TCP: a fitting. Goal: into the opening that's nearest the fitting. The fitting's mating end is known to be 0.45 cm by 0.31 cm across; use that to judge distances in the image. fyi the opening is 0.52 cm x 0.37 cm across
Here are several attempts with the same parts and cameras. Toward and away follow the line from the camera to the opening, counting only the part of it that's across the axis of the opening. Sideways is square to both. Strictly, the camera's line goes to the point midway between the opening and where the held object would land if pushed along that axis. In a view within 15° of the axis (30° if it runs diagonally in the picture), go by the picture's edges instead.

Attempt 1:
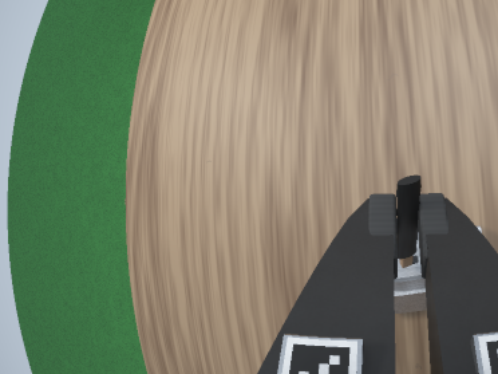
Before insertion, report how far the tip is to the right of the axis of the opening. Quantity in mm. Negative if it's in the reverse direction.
-3
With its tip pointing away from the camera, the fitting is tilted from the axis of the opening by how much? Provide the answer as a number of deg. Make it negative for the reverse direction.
-3
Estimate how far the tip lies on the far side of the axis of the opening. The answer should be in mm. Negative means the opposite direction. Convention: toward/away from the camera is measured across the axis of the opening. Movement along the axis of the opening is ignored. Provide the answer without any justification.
-3

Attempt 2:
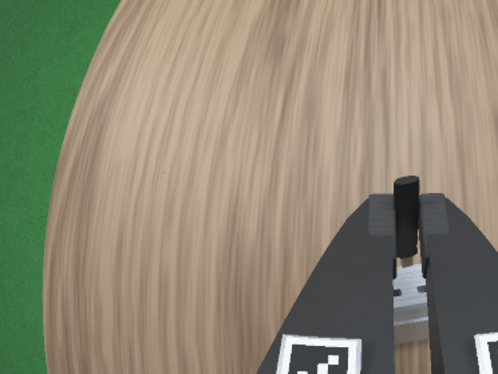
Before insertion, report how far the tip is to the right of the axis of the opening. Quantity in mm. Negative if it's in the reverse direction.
3
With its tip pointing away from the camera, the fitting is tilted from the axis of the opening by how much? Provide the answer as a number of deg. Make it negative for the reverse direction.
1
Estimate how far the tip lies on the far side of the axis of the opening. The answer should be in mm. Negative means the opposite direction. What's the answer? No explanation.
1

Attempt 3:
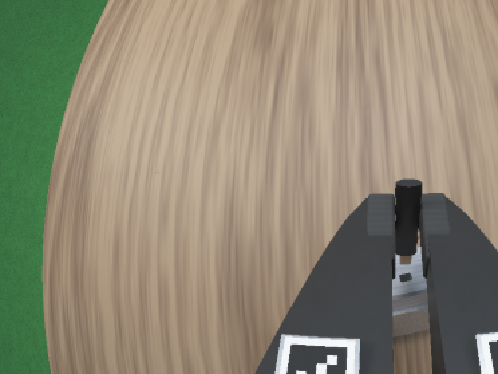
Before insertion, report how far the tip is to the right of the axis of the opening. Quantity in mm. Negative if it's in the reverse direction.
0
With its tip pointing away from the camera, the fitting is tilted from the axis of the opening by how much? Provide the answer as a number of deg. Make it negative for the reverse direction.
3
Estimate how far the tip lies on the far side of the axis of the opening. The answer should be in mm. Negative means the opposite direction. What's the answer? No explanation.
3

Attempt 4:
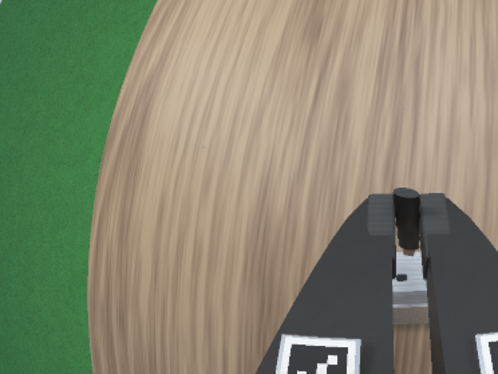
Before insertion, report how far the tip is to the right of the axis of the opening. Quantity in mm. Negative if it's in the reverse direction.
3
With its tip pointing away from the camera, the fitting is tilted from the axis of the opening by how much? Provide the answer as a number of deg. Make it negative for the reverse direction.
8
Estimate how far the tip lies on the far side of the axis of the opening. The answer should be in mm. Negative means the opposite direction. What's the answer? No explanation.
0

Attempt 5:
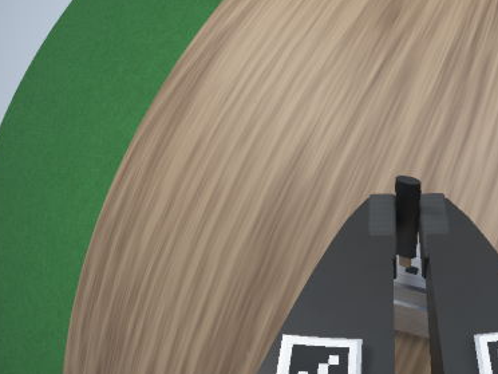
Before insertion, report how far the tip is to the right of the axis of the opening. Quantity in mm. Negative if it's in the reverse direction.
-3
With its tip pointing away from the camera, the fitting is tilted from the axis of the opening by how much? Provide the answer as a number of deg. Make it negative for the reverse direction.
2
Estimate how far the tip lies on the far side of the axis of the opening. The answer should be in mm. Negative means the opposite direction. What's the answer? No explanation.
0

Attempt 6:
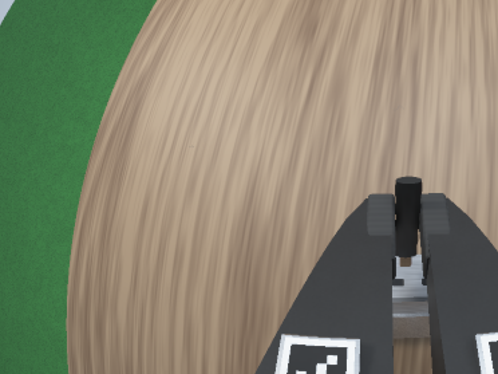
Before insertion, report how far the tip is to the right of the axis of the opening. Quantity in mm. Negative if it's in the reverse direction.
3
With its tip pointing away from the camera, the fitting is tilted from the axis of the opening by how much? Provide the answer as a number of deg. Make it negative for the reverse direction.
0
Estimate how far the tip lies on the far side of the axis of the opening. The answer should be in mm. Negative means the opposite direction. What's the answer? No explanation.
3

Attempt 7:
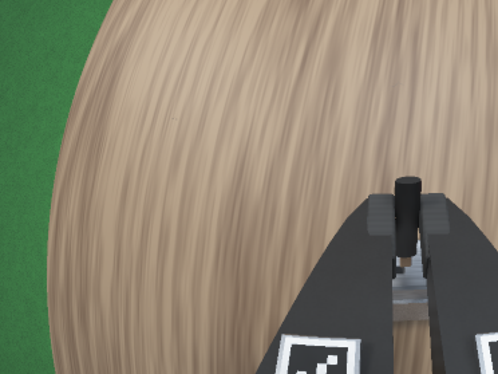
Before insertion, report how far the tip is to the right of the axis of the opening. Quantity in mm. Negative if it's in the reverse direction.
2
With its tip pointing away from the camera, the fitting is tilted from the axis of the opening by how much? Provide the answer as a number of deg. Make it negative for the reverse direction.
-6
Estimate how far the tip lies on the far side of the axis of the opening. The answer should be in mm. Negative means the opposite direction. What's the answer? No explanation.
0

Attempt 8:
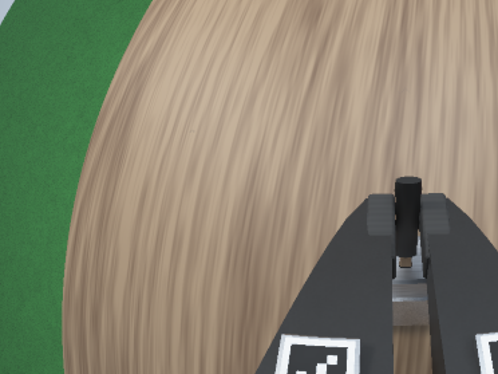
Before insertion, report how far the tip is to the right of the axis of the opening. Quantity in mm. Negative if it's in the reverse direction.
0
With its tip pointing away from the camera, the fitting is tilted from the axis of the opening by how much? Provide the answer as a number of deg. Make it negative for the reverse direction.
0
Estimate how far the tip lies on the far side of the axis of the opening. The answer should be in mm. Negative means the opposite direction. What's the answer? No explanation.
0
